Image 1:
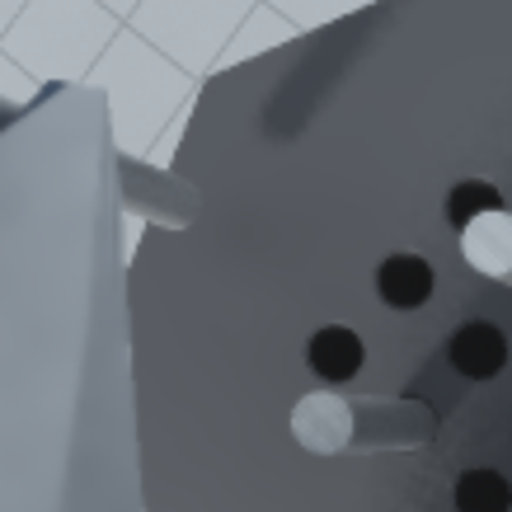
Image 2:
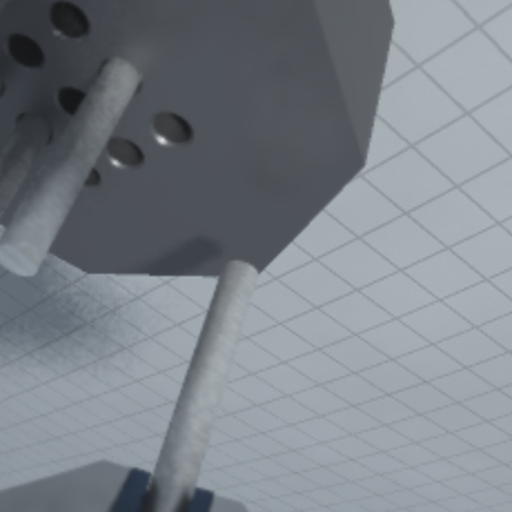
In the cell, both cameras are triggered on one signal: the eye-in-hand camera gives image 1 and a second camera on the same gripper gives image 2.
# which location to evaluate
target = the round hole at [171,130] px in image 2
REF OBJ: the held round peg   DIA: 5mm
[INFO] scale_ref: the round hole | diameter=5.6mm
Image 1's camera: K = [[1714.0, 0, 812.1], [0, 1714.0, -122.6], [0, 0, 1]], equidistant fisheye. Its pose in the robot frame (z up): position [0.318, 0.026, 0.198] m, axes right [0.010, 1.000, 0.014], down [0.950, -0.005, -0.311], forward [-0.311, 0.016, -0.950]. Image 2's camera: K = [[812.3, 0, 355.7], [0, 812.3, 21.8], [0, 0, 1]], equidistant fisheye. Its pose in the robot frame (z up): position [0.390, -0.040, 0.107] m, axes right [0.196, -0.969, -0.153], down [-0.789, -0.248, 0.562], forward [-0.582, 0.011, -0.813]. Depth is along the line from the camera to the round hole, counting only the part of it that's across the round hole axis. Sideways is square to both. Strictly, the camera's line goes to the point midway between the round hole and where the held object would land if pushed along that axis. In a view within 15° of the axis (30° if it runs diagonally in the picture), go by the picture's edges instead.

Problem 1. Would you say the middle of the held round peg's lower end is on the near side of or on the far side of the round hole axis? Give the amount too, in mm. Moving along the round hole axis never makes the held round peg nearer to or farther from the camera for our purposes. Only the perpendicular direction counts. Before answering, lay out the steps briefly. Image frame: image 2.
Image 2: tip at (240,272), round hole at (171,130)
Image 1: tip at (176,203), round hole at (335,352)
Let g be the gap along the axis, d the offset away from image 2's camera, and s the offset to the right in image 2
s ≈ 15.6 mm
In image 2 it looks 13.4 mm out along the axis: 0.74 g + 0.67 d - 0.07 s = 13.4
In image 1 it looks -11.1 mm across the axis (down is positive): -1.0 d - 0.04 s = -11.1
Solving: g = 10.1 mm, d = 10.5 mm
Answer: 10.5 mm to the far side
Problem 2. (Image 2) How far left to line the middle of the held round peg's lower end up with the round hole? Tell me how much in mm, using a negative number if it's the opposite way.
15.6
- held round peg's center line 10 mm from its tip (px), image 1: (139,188)
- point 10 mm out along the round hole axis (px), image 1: (307,347)
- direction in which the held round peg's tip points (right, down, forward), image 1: [-0.01, 0.31, 0.95]
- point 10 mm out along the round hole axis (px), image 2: (146,182)
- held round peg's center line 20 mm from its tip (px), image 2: (200,398)
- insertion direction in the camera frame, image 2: [0.15, -0.56, 0.81]
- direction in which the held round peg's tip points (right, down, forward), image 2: [0.15, -0.56, 0.81]
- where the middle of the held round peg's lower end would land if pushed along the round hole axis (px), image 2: (258,218)
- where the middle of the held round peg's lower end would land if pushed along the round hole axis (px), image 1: (210,217)
